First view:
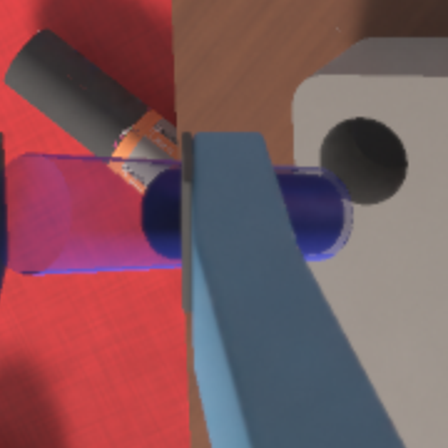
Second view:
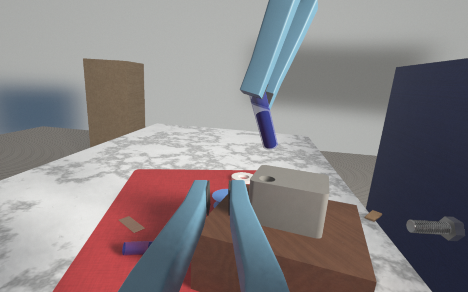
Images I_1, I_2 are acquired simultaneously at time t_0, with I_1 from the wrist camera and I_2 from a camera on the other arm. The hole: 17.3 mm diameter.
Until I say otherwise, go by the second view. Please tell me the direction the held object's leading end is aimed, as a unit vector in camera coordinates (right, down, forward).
[0.28, 0.83, 0.48]
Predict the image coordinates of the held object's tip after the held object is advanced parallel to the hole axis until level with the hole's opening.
(267, 178)
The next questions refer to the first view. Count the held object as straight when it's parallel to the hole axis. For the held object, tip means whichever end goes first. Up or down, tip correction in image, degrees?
Up 13°
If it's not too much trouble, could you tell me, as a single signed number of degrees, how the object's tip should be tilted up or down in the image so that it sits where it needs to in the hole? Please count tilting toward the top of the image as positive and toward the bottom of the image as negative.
+13°
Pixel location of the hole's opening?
(363, 161)
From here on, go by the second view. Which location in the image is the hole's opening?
(267, 178)
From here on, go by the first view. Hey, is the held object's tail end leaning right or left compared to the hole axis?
left
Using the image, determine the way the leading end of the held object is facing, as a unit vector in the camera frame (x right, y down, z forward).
[0.64, 0.14, 0.75]
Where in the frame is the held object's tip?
(317, 213)
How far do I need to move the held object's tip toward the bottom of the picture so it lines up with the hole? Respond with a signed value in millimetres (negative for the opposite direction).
-0.2
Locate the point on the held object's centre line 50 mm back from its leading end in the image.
(114, 213)
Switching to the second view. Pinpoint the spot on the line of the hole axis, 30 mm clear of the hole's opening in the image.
(269, 151)
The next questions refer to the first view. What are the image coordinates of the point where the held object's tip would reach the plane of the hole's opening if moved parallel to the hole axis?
(361, 162)
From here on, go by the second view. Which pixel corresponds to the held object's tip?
(270, 146)
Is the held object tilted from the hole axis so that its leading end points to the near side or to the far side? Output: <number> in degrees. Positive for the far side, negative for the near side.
18
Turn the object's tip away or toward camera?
toward
